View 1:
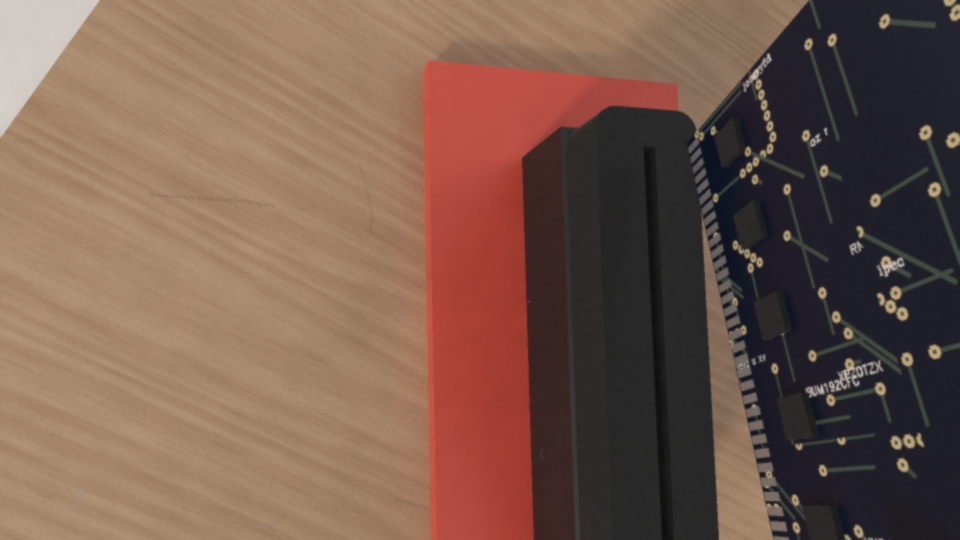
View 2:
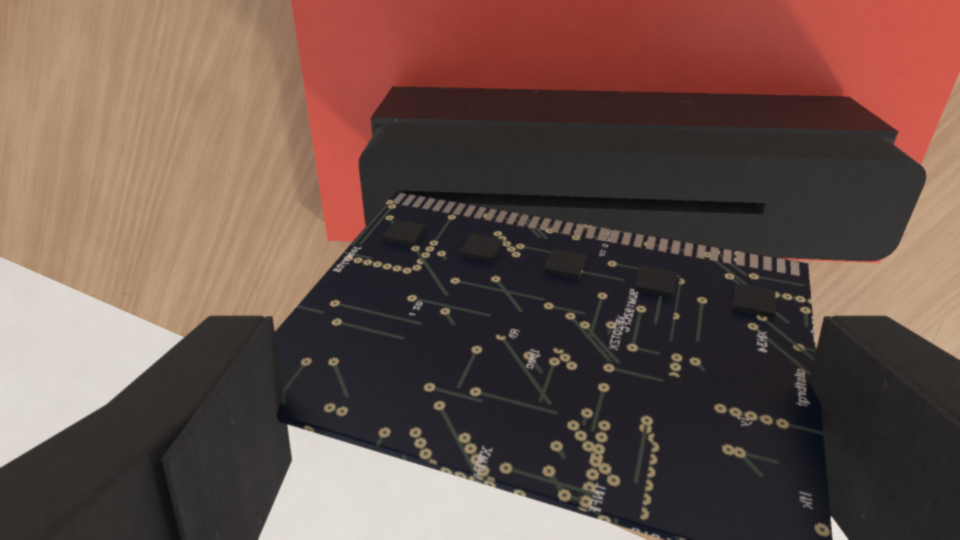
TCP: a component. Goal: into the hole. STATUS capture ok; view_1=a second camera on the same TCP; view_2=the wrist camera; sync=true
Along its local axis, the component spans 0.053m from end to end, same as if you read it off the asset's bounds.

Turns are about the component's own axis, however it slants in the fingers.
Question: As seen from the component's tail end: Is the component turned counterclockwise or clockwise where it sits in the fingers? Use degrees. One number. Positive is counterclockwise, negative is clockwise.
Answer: 1.5
